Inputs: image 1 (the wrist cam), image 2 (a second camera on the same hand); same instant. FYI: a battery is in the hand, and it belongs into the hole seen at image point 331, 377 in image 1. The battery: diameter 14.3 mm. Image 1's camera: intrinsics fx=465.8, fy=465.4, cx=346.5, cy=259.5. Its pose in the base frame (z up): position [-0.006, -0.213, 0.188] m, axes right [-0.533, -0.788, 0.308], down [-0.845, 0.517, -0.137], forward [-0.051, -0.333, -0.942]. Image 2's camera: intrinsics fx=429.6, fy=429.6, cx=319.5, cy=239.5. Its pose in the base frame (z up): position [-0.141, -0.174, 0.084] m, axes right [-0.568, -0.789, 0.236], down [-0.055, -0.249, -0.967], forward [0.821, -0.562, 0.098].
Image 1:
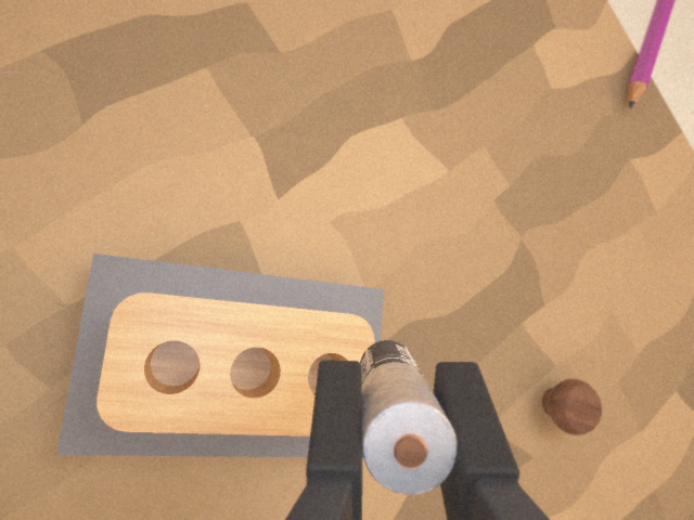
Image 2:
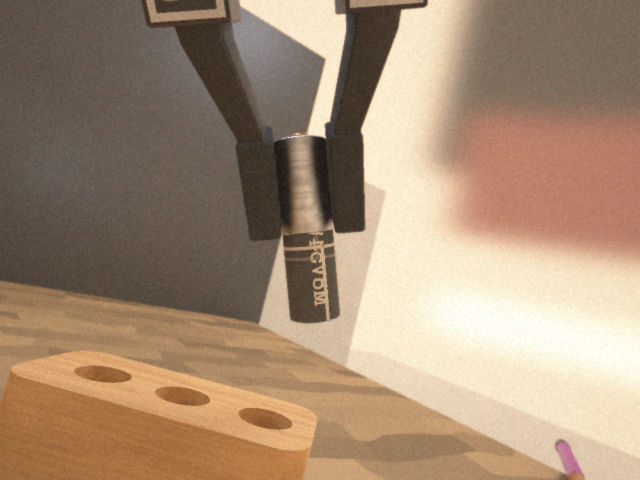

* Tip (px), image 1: (387, 367)
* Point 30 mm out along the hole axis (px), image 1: (364, 389)
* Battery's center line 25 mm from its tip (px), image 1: (395, 397)
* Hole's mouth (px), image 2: (265, 418)
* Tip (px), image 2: (315, 317)
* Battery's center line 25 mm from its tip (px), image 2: (307, 229)
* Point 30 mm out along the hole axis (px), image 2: (292, 307)
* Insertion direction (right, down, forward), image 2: [-0.24, 0.97, -0.10]
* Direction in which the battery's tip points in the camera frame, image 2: [0.09, 0.99, 0.07]
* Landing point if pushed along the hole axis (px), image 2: (290, 418)
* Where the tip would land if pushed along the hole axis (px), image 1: (351, 360)
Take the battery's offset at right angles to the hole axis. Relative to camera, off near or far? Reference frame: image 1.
Far
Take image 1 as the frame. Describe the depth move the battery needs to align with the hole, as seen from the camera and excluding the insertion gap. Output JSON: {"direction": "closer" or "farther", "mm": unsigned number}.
{"direction": "closer", "mm": 5}
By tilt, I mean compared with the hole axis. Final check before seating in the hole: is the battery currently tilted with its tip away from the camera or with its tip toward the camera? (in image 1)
It is tilted with its tip 16° away from the camera.
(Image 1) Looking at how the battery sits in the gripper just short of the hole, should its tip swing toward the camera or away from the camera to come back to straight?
Its tip should swing 16° toward the camera.
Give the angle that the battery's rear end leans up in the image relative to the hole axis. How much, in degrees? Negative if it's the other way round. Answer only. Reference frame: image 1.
-14
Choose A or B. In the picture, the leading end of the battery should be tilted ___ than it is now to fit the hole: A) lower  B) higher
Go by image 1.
A
